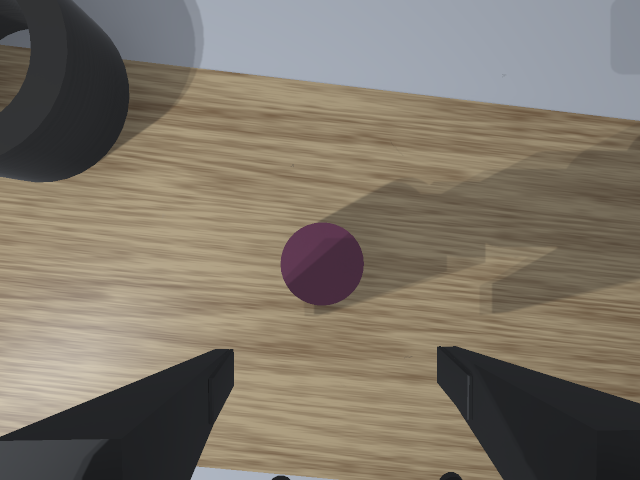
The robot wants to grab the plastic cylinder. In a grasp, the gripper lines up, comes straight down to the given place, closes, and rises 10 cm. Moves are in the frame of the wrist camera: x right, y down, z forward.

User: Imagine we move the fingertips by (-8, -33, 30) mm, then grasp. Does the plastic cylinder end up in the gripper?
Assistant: Yes.
